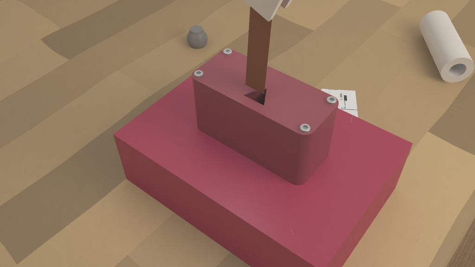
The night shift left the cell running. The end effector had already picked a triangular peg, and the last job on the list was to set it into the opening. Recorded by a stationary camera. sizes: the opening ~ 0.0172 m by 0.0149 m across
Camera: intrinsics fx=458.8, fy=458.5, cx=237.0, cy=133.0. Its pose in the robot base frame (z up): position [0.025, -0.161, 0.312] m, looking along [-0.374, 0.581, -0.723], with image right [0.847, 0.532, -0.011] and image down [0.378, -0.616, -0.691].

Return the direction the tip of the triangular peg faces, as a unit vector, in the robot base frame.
[-0.05, -0.01, -1.00]
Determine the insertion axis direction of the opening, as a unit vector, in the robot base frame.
[0.00, 0.00, -1.00]
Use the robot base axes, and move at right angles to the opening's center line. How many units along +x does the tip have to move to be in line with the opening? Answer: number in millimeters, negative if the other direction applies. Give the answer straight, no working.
2.6
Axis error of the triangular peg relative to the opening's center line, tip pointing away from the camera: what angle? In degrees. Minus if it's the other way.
1
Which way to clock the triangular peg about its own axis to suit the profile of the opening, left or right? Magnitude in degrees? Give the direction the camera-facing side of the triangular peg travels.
left, 2°
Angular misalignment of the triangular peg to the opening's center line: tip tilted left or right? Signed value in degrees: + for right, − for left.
-3
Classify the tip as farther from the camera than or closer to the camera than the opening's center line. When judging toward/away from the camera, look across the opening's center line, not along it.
farther
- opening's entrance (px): (257, 95)
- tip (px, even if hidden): (258, 86)
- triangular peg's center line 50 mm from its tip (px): (264, 23)
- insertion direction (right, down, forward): [0.01, 0.69, 0.72]
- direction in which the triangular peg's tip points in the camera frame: [-0.03, 0.68, 0.73]
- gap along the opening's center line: 3.3 mm
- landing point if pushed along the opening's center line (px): (258, 90)
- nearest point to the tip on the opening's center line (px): (257, 92)
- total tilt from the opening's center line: 3°
